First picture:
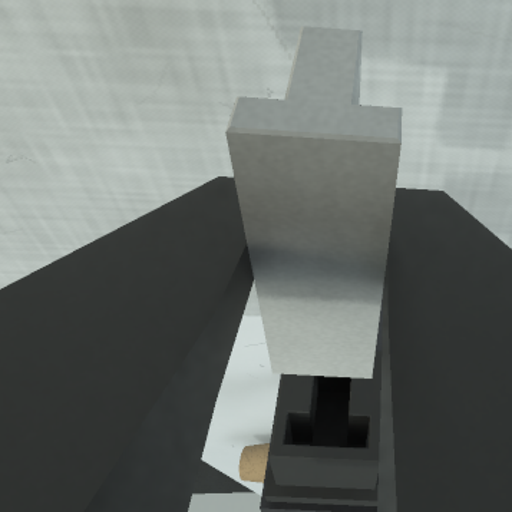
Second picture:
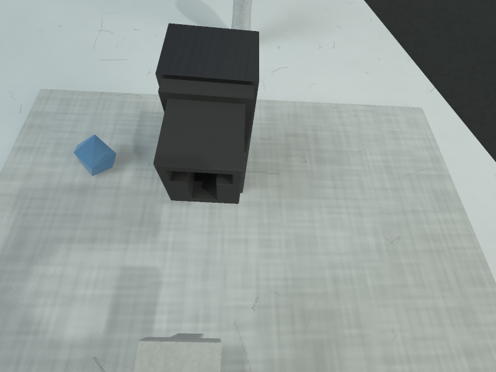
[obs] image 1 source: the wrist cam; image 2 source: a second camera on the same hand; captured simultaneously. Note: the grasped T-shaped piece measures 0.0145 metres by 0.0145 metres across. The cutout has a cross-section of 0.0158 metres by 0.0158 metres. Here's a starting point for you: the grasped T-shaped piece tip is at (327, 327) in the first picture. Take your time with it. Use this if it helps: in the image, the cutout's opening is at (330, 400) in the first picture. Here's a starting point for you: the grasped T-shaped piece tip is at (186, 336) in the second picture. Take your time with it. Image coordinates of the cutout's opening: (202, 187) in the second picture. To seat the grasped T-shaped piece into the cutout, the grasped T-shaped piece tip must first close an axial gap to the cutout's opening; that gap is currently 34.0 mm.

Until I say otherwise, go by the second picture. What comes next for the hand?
It's lined up and straight, so push it straight in.
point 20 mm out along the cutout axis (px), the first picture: (330, 360)
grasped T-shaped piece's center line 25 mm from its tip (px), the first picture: (326, 242)
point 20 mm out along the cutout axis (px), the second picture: (193, 265)
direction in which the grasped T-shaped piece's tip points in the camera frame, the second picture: [0.02, -0.90, 0.44]
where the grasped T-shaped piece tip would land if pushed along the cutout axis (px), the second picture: (203, 187)
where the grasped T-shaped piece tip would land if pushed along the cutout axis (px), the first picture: (328, 402)
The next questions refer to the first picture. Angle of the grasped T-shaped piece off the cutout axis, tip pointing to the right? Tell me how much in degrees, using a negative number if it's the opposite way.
0.0
